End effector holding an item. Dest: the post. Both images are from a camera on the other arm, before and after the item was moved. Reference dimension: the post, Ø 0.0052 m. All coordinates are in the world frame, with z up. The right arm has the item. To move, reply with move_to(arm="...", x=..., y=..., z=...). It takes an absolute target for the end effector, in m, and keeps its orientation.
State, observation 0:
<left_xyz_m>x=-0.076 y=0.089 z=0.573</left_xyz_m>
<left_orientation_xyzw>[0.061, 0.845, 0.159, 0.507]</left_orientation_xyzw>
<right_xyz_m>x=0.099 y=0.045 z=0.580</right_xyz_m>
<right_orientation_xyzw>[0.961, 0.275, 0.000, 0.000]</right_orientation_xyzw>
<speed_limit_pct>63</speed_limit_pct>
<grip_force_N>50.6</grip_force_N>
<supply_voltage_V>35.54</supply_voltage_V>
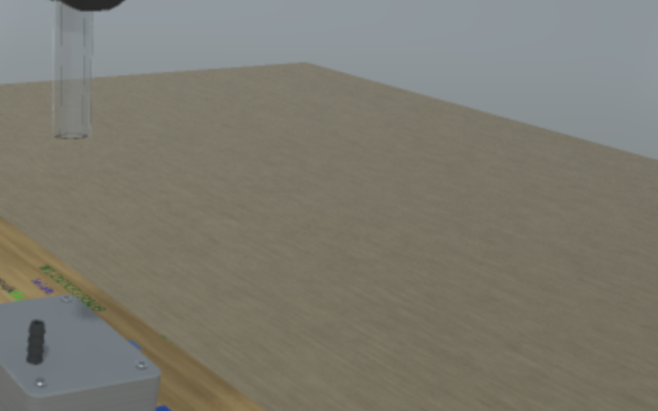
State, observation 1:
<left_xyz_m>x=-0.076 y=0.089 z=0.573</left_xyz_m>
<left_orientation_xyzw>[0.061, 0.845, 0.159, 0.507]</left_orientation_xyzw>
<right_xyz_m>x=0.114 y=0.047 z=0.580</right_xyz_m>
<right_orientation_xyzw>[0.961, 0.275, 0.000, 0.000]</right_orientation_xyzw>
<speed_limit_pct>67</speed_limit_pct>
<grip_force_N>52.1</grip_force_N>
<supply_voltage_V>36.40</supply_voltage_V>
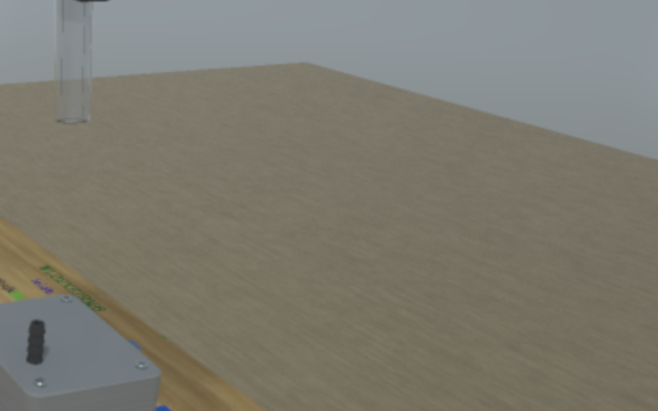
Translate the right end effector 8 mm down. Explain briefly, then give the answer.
Now at x=0.114 y=0.047 z=0.580
Move by x=0.000 y=0.000 z=-0.008
x: 0.114 + 0.000 = 0.114
y: 0.047 + 0.000 = 0.047
z: 0.580 - 0.008 = 0.572
=> move_to(arm="right", x=0.114, y=0.047, z=0.572)
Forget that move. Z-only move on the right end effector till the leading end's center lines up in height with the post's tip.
move_to(arm="right", x=0.114, y=0.047, z=0.519)
